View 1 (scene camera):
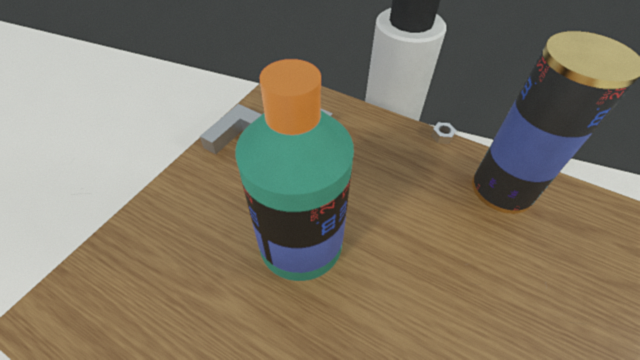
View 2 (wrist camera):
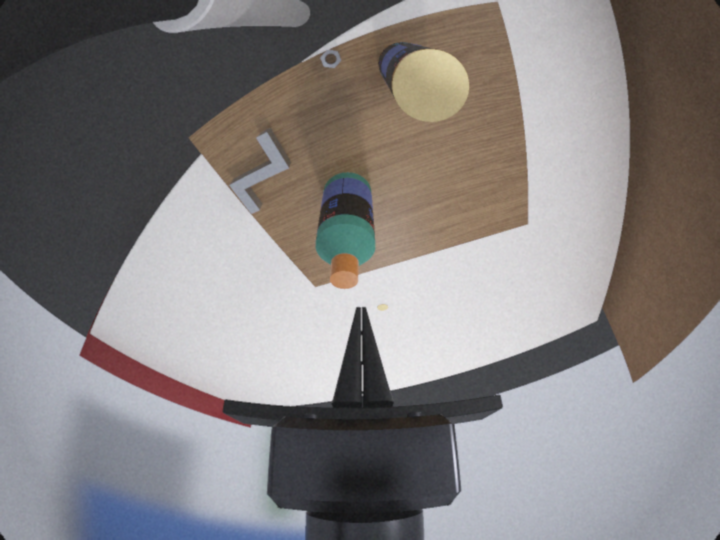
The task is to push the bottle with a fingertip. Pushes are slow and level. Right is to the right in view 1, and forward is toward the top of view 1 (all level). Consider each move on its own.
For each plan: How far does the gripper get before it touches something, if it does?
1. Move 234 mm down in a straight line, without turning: All the way
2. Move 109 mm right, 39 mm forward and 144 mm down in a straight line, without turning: About 157 mm
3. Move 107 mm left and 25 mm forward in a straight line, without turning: All the way
